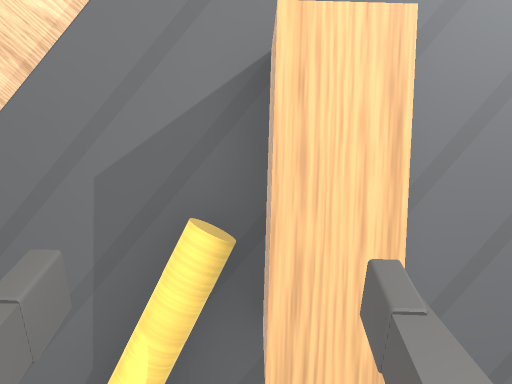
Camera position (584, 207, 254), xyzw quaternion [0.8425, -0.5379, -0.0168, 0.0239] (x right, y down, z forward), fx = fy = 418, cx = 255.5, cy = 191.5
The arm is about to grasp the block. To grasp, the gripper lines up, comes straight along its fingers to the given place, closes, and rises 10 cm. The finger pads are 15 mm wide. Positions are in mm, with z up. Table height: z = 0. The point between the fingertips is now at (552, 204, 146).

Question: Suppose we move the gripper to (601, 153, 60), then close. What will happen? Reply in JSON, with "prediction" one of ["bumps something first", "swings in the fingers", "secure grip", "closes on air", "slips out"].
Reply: {"prediction": "bumps something first"}
